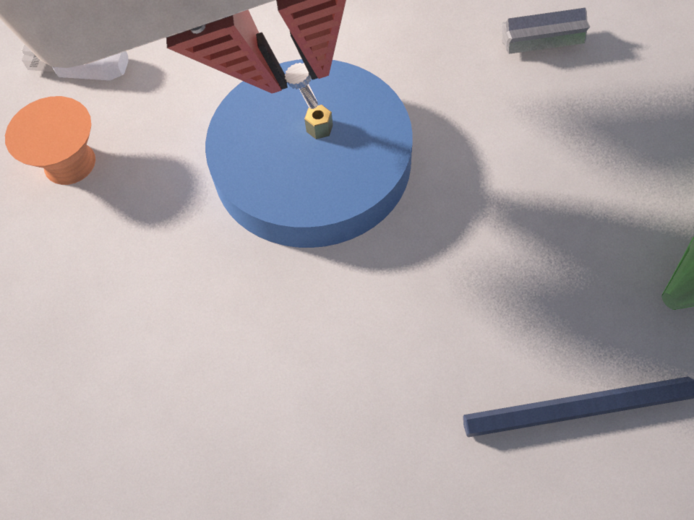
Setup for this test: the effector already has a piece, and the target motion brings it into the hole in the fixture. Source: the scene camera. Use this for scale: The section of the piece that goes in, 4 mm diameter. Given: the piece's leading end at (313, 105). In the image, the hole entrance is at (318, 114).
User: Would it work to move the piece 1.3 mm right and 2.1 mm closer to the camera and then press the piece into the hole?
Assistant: Not yet. Tilt the piece's back end 13 deg right, pivoting on its bottom. Then make that move, and slide it straight in.
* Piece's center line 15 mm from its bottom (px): (301, 81)
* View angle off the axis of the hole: 39 deg
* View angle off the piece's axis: 40 deg
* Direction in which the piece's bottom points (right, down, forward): [0.27, 0.40, 0.88]
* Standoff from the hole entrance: 3.6 mm
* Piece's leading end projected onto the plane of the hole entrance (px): (314, 111)
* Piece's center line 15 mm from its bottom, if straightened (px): (310, 79)
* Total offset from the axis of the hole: 2.5 mm
